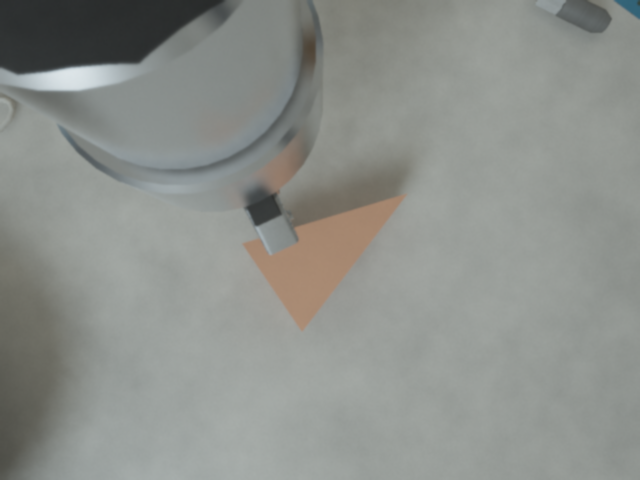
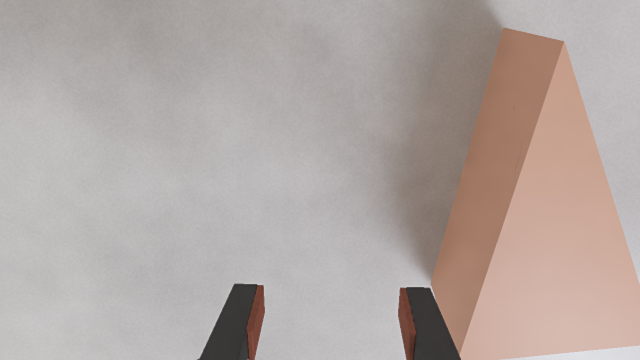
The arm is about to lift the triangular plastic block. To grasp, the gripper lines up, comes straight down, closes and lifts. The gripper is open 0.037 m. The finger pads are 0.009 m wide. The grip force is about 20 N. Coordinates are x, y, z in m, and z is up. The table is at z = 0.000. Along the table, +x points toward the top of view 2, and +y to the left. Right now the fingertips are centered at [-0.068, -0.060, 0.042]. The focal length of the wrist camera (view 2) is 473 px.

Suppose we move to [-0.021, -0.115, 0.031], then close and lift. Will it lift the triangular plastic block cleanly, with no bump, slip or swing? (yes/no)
yes
